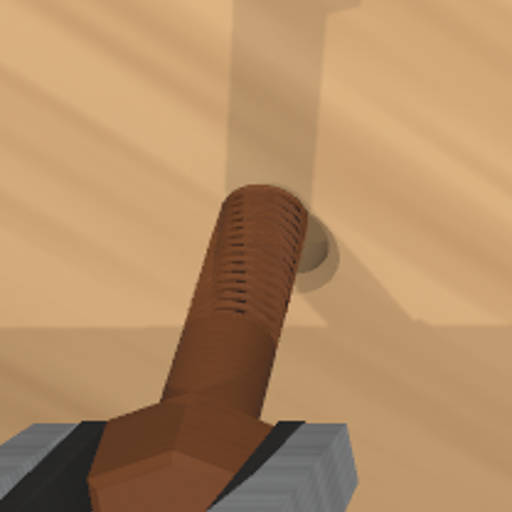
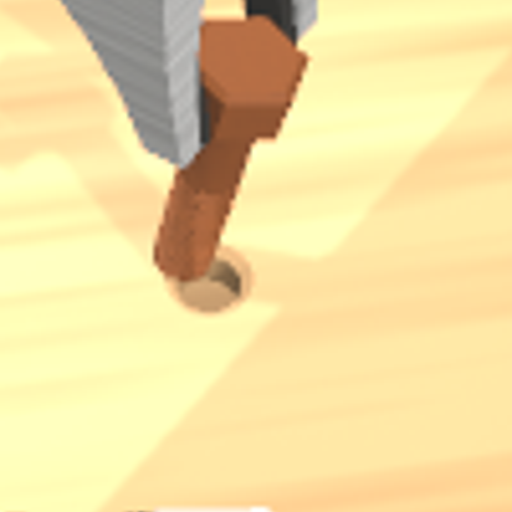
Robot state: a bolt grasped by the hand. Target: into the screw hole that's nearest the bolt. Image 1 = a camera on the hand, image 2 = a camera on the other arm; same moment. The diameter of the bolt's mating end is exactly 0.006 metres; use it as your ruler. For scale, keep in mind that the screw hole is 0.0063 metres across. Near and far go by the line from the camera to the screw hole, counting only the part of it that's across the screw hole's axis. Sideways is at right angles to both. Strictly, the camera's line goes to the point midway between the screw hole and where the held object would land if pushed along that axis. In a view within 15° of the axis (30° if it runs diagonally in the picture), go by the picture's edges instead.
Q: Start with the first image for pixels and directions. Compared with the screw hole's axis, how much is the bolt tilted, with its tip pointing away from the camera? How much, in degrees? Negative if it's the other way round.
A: 0

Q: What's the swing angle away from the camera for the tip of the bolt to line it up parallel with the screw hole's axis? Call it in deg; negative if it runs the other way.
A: 0

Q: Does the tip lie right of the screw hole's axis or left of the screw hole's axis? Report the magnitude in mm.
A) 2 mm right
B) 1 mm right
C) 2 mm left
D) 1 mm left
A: C

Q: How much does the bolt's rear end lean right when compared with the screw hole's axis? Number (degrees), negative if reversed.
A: 9

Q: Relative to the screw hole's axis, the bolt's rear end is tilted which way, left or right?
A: Right
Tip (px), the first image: [265, 214]
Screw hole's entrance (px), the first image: [280, 247]
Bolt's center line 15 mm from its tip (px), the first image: [226, 354]
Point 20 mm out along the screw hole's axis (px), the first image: [176, 421]
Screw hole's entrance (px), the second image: [208, 278]
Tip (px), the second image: [181, 257]
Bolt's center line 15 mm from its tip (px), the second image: [212, 162]
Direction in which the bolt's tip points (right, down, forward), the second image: [-0.11, 0.53, 0.84]
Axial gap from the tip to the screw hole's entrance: 1 mm
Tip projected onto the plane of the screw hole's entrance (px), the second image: [181, 260]
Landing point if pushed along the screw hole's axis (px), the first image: [268, 210]
